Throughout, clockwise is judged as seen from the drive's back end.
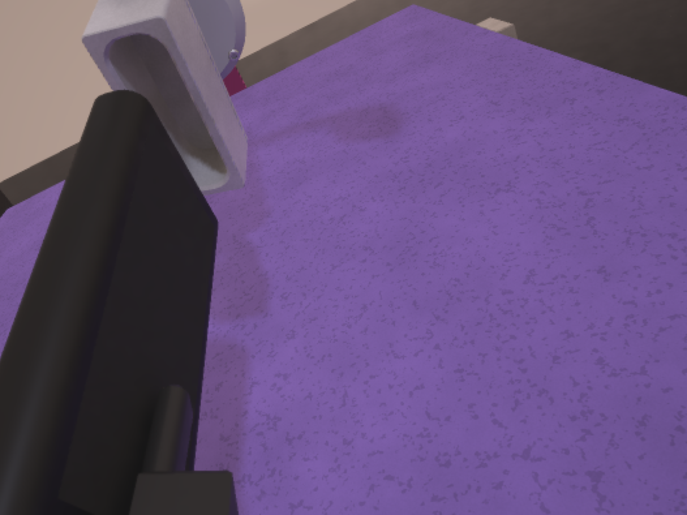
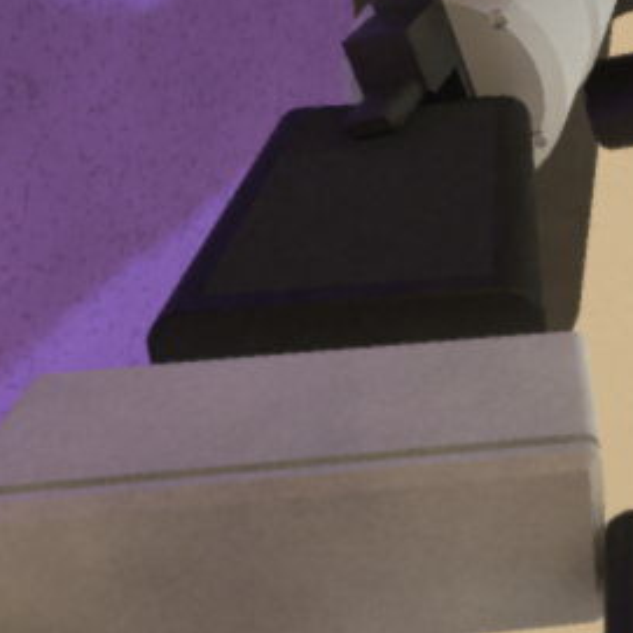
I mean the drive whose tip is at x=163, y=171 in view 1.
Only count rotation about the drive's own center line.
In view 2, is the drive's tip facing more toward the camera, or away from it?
Toward

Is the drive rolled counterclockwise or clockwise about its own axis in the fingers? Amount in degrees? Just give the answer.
14° counterclockwise

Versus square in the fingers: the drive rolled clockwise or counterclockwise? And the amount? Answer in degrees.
14° counterclockwise
